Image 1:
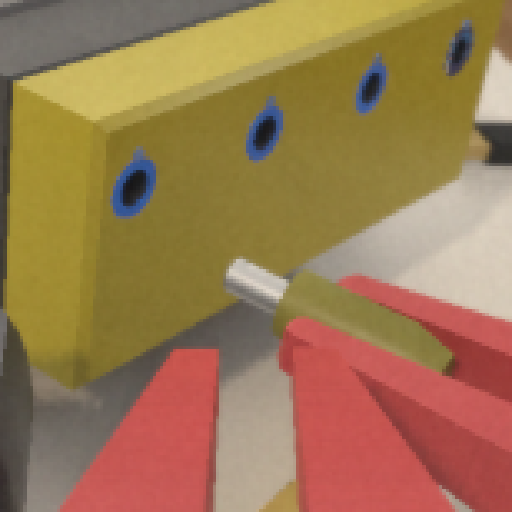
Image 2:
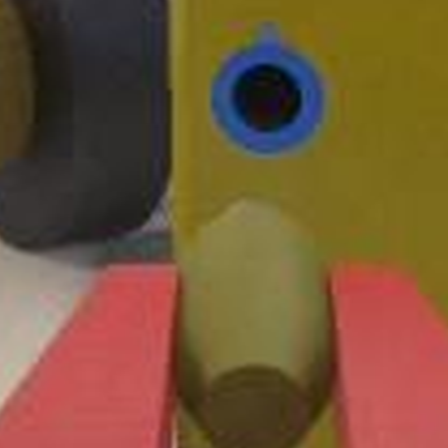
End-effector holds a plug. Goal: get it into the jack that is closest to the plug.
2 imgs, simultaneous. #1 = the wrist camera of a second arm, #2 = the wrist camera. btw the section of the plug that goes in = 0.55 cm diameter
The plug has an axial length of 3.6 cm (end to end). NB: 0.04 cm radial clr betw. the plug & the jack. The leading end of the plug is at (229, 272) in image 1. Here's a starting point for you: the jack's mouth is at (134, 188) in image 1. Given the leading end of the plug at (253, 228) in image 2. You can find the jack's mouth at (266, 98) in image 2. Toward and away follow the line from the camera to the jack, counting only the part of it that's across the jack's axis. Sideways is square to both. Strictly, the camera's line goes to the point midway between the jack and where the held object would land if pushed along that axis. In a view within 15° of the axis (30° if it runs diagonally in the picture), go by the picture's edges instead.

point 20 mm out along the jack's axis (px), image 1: (234, 240)
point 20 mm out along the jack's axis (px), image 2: (235, 152)

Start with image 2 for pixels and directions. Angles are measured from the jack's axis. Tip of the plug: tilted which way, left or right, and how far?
8° to the left

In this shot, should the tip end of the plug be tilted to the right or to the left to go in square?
It should be tilted to the right.
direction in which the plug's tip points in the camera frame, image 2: [0.01, -0.34, 0.94]

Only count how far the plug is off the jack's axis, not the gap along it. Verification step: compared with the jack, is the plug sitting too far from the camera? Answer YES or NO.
YES

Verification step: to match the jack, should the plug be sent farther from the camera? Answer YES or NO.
NO
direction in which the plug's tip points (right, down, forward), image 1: [-0.84, -0.43, 0.34]
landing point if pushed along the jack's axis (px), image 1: (136, 222)
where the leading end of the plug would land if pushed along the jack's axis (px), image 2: (281, 169)
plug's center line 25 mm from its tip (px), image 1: (373, 344)
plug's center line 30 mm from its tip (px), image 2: (254, 376)

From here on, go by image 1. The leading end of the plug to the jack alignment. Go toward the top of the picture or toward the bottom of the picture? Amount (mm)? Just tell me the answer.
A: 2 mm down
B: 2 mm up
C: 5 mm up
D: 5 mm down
C
